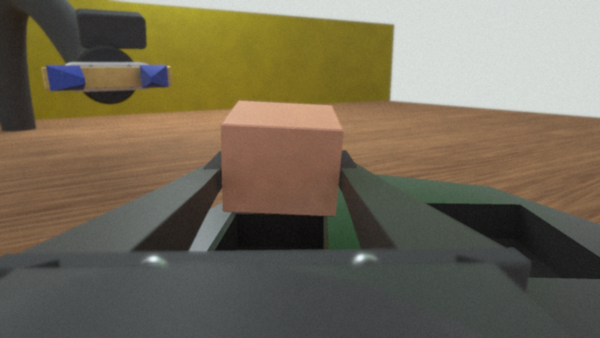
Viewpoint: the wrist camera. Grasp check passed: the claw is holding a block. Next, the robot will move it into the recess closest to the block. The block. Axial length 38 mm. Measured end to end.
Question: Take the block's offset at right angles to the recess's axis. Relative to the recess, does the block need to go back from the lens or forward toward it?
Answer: Back from the lens, 4.0 mm.

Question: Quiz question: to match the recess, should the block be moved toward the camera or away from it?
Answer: Away from it

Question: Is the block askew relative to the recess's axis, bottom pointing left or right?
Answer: left

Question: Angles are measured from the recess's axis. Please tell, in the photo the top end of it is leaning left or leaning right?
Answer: right

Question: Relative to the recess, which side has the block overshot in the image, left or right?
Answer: Right

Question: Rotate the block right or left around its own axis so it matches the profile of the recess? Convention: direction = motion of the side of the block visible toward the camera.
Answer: left

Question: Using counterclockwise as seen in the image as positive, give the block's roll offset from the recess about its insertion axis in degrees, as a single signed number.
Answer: 4

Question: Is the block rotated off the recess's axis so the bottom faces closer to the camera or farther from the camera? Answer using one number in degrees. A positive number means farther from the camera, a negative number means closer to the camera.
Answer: 7

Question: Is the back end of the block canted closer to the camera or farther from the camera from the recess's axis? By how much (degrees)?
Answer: closer, 7°
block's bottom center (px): (281, 191)
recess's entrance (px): (274, 228)
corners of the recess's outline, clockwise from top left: (236, 210), (323, 211), (324, 252), (211, 250)
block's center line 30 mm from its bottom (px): (283, 130)
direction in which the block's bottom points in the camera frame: [-0.05, 0.93, 0.36]
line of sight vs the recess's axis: 67°
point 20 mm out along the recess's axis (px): (273, 190)
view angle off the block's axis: 66°
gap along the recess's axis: 2.04 cm
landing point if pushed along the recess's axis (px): (281, 231)
